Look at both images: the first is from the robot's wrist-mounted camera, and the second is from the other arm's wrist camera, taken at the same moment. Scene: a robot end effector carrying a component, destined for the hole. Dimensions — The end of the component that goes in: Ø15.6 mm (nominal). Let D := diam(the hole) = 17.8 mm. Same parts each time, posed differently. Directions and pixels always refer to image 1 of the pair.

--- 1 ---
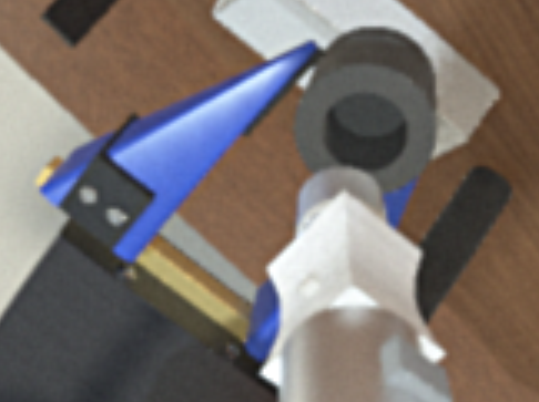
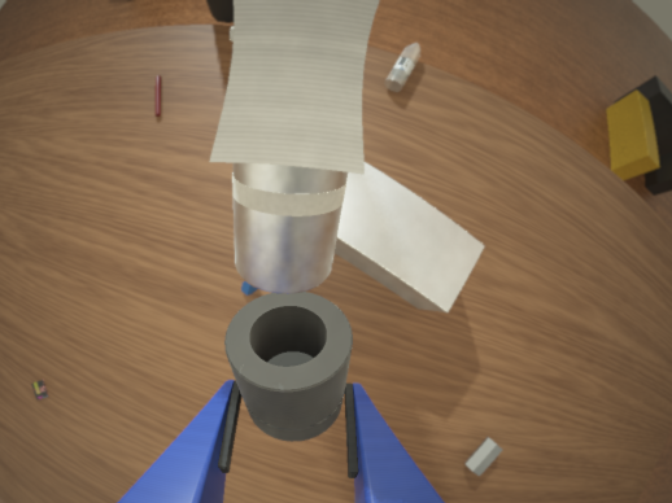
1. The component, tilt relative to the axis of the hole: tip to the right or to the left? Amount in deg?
7.5° left
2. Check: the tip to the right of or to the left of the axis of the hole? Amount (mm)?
2 mm left
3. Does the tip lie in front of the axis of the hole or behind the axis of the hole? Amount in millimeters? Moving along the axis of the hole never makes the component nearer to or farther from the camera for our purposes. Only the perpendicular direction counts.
5 mm behind
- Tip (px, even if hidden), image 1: (340, 203)
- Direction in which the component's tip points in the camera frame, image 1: [-0.11, -0.58, 0.80]

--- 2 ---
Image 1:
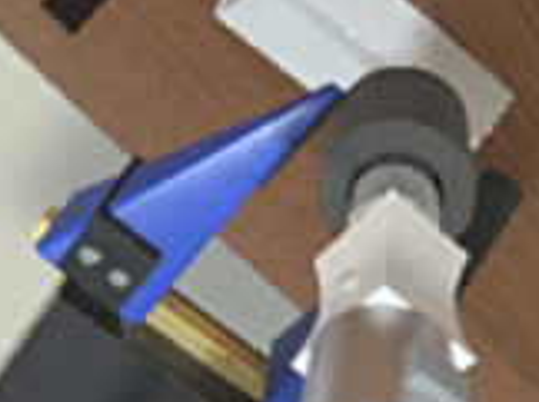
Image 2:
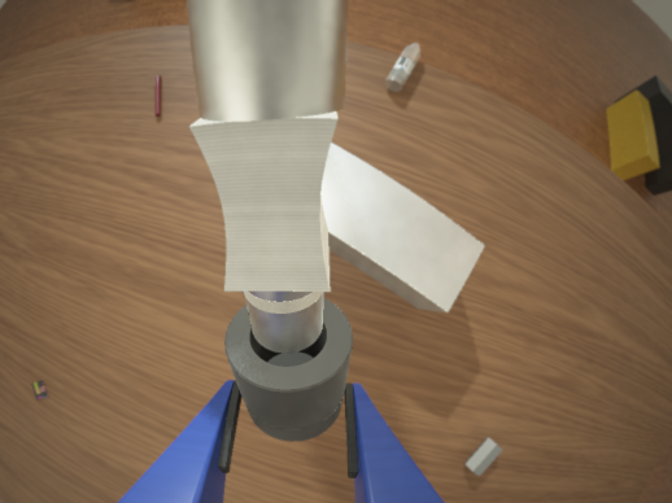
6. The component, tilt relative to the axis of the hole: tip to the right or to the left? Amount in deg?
0.0°
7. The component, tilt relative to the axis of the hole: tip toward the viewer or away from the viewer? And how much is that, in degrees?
0.0°
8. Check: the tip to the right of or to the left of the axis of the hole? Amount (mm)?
0 mm
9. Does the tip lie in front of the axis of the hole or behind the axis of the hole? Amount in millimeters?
0 mm
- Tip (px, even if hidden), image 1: (395, 201)
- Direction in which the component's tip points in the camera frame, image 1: [0.02, -0.59, 0.81]
